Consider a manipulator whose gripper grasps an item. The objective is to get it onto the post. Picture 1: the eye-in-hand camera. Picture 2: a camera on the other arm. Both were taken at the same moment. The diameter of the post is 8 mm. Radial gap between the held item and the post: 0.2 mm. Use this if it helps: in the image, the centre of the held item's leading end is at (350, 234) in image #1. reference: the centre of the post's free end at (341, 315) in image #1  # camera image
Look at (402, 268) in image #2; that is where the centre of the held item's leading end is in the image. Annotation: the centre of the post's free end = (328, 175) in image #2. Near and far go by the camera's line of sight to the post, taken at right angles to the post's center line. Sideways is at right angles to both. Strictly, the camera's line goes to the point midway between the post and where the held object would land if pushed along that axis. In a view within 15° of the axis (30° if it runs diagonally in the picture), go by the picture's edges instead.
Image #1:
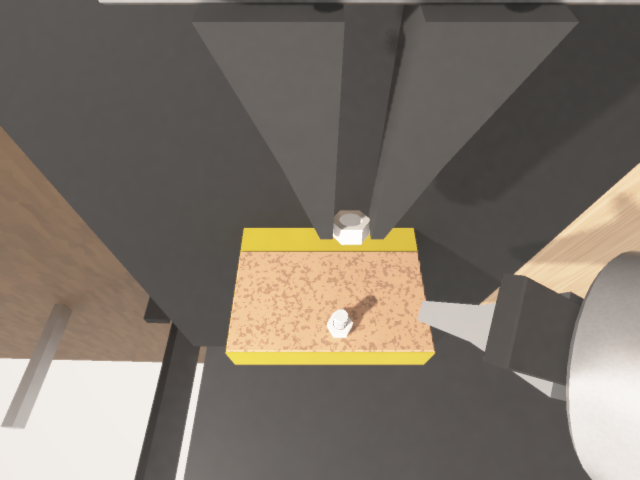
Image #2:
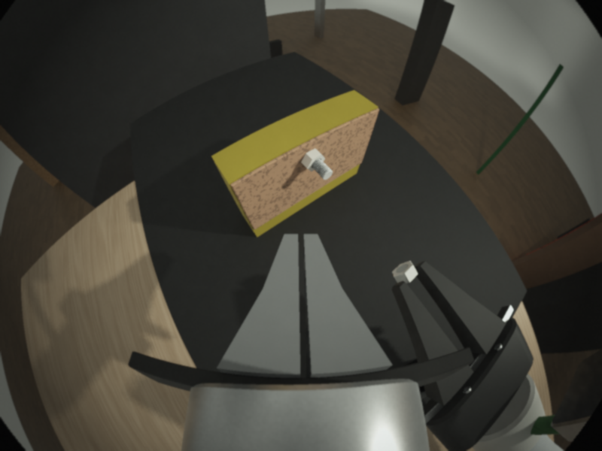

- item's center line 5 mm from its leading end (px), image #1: (350, 223)
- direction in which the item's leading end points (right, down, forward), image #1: [0.01, 0.79, 0.62]
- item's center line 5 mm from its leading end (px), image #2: (405, 274)
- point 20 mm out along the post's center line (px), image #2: (349, 198)
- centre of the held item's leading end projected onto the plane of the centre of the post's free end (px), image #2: (326, 180)
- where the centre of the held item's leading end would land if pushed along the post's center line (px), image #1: (341, 305)
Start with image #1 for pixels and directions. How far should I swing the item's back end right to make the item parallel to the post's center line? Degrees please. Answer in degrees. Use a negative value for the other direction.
3
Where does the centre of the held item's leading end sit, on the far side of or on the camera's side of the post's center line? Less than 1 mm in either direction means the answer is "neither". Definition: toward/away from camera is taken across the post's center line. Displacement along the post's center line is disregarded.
far side
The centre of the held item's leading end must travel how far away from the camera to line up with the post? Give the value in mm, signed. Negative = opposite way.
-5.6
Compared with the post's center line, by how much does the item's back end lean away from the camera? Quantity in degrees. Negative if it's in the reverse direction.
19
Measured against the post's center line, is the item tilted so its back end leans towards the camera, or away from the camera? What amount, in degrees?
away, 19°
